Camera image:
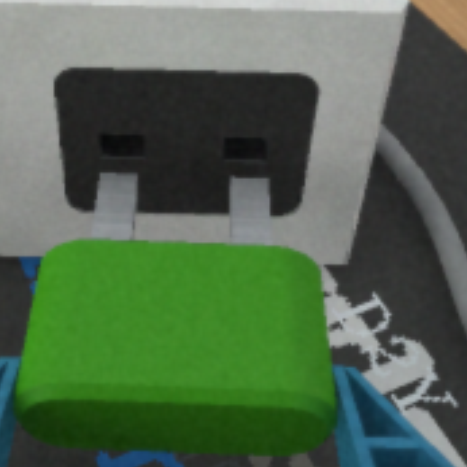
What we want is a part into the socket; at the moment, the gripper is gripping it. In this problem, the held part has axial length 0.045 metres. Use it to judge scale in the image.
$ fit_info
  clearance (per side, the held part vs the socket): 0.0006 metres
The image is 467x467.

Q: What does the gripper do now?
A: It's lined up and straight, so push it straight in.

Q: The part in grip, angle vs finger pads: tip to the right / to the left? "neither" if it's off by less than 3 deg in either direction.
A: neither

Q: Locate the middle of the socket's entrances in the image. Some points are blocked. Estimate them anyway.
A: (184, 148)

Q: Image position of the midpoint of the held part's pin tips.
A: (183, 181)

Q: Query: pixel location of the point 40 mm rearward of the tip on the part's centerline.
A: (175, 394)

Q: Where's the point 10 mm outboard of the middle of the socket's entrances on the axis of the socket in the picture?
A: (183, 189)

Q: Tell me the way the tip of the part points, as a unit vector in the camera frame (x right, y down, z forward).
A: [0.03, -0.66, 0.75]

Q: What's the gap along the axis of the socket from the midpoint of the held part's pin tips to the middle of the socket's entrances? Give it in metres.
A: 0.0081 m

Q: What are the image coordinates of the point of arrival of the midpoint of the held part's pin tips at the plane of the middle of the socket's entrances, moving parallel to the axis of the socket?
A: (184, 148)

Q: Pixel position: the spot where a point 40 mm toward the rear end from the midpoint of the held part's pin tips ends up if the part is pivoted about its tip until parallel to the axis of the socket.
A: (178, 394)
